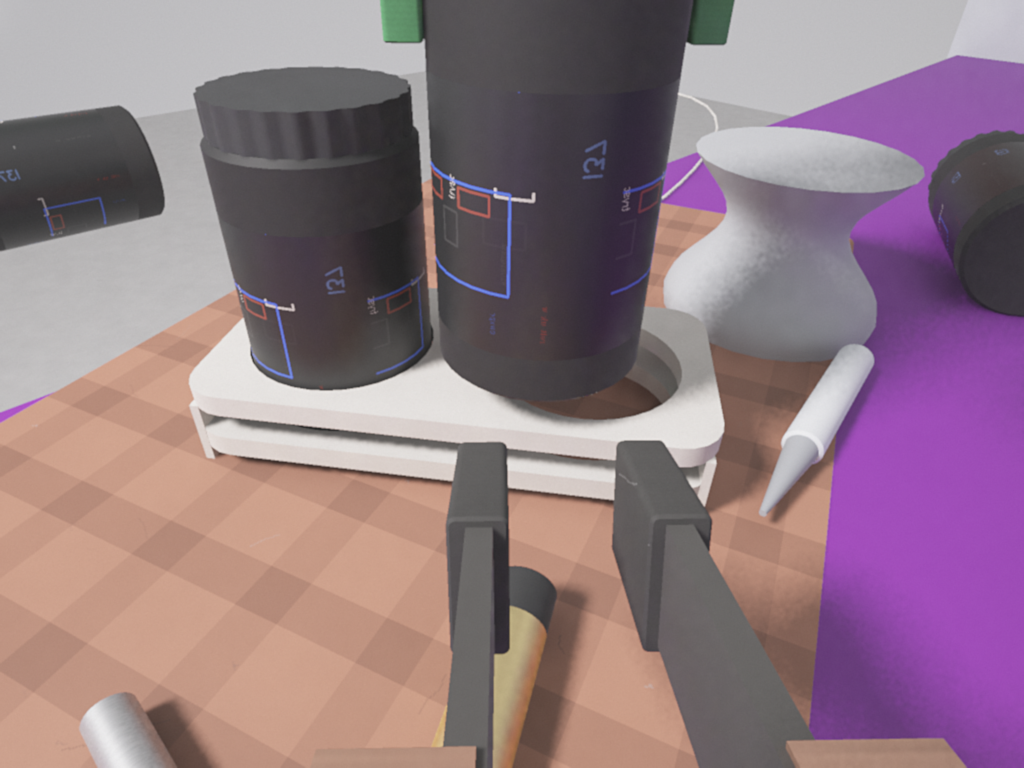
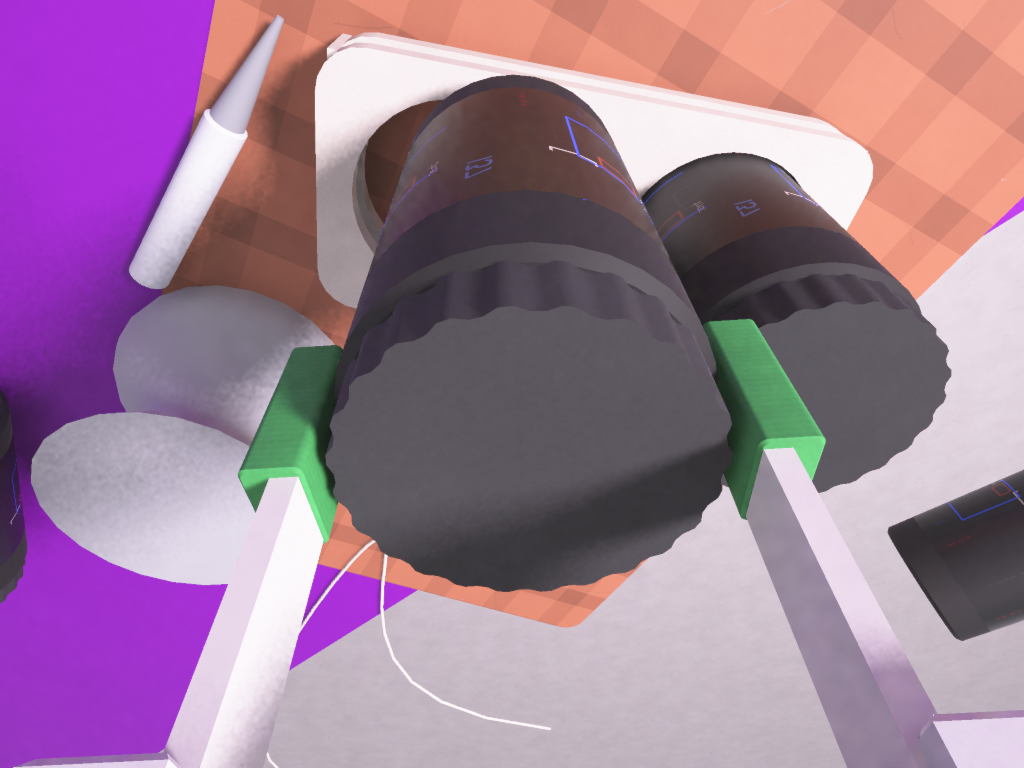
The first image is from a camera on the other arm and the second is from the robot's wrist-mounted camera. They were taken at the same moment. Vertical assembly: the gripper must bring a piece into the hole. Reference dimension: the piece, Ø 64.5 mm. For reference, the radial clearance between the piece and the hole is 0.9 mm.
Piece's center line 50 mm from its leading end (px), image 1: (545, 198)
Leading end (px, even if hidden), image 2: (512, 189)
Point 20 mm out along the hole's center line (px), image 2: (450, 232)
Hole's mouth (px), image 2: (454, 206)
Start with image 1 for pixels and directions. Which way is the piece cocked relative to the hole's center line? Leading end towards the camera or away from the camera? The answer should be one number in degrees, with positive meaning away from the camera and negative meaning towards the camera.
0
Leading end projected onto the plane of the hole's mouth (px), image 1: (536, 378)
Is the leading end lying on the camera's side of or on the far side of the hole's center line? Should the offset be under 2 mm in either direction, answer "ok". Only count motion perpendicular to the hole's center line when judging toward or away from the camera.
Camera's side
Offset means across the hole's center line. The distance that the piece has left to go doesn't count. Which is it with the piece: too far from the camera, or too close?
Too close to the camera, 13.2 mm.
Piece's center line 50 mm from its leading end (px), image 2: (517, 268)
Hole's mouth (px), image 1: (587, 361)
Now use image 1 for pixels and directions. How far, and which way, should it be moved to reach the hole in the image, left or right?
17.2 mm right
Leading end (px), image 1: (538, 346)
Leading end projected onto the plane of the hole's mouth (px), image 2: (511, 174)
